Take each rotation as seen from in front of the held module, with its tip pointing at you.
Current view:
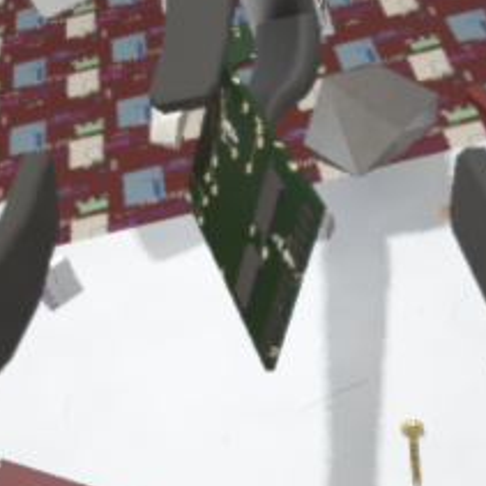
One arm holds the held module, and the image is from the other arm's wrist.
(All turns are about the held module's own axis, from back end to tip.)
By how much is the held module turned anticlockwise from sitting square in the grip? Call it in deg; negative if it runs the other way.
-32
